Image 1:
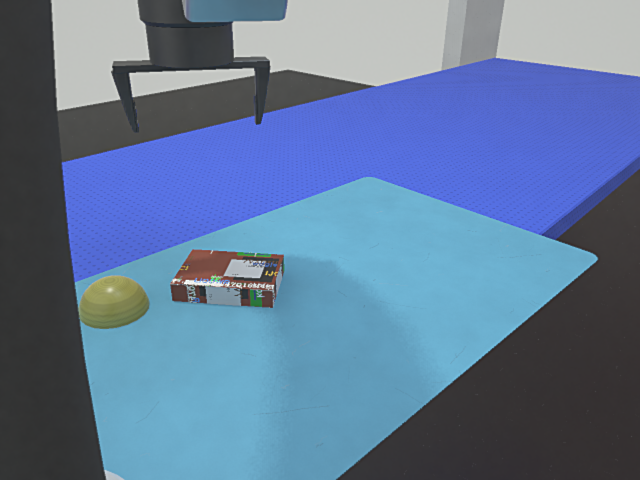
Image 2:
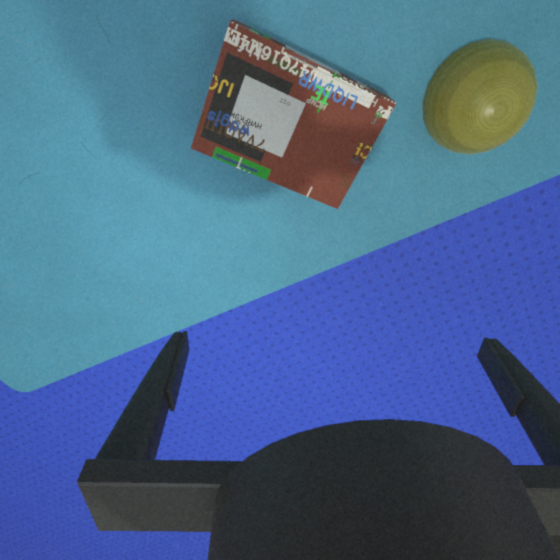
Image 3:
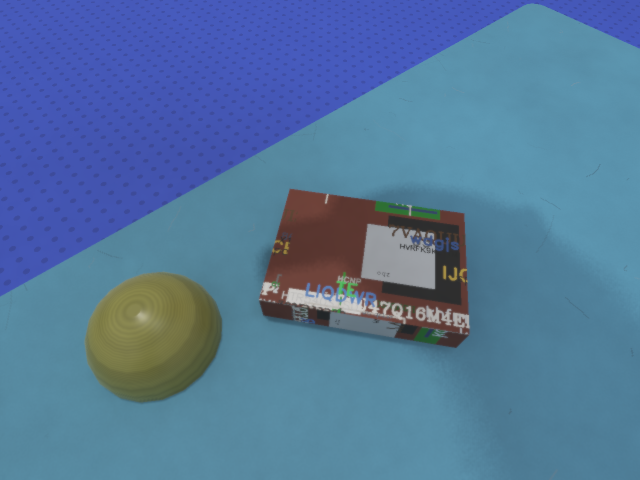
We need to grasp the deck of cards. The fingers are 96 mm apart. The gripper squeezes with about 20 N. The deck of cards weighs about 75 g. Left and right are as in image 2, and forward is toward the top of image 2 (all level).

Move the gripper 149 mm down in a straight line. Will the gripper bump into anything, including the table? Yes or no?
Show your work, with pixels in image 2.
Path of the gripper's tip: (335, 343) to (307, 178)
Height above the table: 134 mm to -15 mm
After 134 mm, a finger hits the table at (226, 179).
Answer: Yes
